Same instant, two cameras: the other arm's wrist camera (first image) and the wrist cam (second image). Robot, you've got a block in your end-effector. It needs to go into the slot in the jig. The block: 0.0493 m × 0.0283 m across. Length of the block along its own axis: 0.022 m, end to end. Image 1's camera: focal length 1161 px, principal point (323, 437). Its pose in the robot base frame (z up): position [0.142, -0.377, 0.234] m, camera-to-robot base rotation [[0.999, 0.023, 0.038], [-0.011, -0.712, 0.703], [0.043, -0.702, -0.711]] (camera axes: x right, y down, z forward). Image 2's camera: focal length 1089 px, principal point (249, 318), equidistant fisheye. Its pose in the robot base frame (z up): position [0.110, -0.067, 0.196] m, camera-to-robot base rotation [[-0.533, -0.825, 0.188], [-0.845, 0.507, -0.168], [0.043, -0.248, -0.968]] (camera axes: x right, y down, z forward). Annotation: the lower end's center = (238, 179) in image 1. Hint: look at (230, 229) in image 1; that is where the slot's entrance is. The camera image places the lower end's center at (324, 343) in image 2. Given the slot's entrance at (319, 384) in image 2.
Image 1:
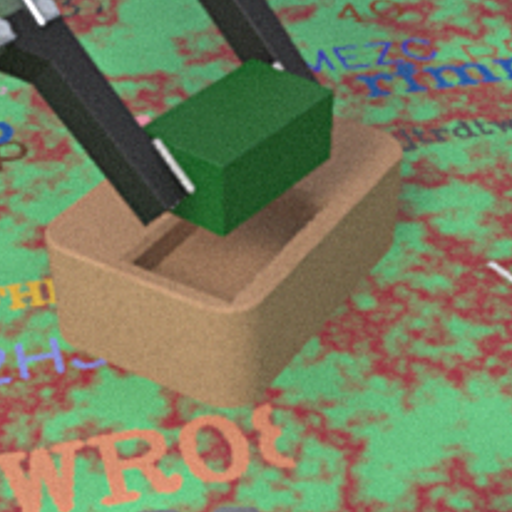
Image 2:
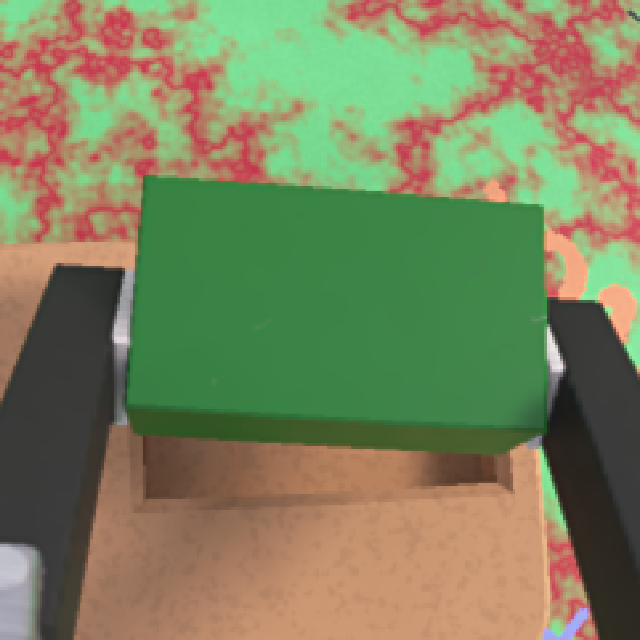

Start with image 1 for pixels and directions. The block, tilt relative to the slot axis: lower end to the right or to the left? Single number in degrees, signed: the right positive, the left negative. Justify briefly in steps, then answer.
Lower end at (238, 179)
20 mm back along its center line: (238, 115)
If it were straight, that would be at (238, 115)
The difference has a component of 0.0 px to the right
At about 3.76 px/mm, that's 0.0 / 3.76 = 0.0 mm
Its upper end leans asin(0.0 / 20) = 0° that way
So: 0

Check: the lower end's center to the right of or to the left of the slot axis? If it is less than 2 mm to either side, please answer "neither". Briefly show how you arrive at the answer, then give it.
Lower end at (238, 179), slot at (230, 229)
Gap along the axis ≈ 16.9 mm
Pushed straight in, it lands at (239, 229)
Its miss has a component of 8.8 px to the right
Scale that way ≈ 3.47 px/mm
Offset = 8.8 / 3.47 = 2.5 mm
So: right

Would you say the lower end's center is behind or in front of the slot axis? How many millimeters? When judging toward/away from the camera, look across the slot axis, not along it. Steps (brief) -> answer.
Image 1: lower end at (238, 179), slot at (230, 229)
Image 2: lower end at (324, 343), slot at (319, 384)
Let g be the gap along the axis, d the offset away from image 1's camera, and s the offset to the right in image 1
s ≈ 2.5 mm
In image 1 it looks 13.5 mm out along the axis: 0.82 g + 0.58 d = 13.5
In image 2 it looks 5.1 mm out along the axis: 0.22 g - 0.88 d + 0.42 s = 5.1
Solving: g = 16.8 mm, d = -0.4 mm
So: in front, 0.4 mm

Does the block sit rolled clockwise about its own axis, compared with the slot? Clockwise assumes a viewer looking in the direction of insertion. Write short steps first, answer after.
Across its lower end, its midline runs from (200, 162) to (278, 197)
Matched to the slot, that would run from (197, 164) to (281, 194)
So it's rolled about 6° clockwise
So: yes
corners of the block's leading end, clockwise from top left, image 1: (143, 200), (252, 127), (328, 159), (223, 238)
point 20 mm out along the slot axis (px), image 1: (229, 169)
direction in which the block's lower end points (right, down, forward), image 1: [-0.04, 0.70, 0.71]
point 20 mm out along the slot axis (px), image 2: (335, 355)
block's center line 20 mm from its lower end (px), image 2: (342, 305)
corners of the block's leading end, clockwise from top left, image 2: (154, 236), (496, 260), (496, 452), (138, 432)
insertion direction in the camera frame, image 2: [-0.04, 0.25, 0.97]
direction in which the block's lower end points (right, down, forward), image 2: [-0.04, 0.25, 0.97]
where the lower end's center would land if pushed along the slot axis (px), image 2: (311, 369)
